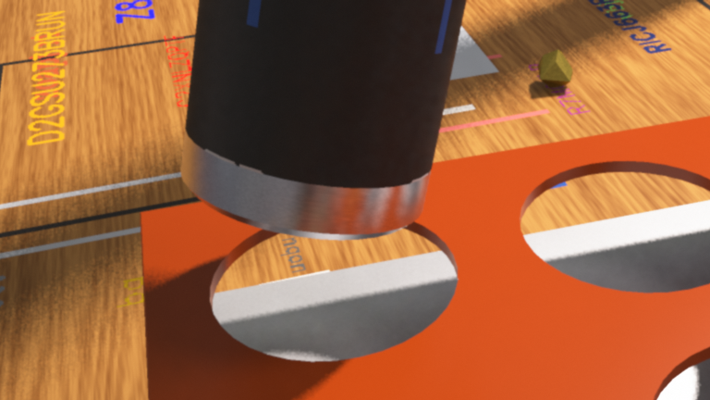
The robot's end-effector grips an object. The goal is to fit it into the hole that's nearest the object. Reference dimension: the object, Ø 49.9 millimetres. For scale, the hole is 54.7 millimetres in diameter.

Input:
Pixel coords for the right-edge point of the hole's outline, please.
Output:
(455, 261)
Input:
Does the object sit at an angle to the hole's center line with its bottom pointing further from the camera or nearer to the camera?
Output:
nearer
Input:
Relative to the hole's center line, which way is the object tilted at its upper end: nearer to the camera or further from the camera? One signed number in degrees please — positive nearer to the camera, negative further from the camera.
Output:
-11
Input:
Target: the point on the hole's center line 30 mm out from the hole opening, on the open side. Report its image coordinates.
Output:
(320, 160)
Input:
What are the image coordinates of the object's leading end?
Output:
(303, 194)
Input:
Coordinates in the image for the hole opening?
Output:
(334, 277)
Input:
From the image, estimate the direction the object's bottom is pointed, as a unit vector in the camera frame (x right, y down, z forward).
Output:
[-0.20, 0.91, 0.37]
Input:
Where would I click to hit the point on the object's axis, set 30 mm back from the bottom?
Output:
(325, 52)
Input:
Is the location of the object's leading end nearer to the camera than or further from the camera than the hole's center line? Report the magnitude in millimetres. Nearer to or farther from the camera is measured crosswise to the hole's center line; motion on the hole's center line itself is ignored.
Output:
nearer, 0.4 mm
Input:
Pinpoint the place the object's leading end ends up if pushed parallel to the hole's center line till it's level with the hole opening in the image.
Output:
(314, 281)
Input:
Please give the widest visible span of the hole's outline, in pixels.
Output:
248 px
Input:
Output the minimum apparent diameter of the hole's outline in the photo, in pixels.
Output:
150 px
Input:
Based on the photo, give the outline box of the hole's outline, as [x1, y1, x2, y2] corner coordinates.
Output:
[210, 209, 457, 360]
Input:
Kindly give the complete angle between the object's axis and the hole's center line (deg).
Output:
19°
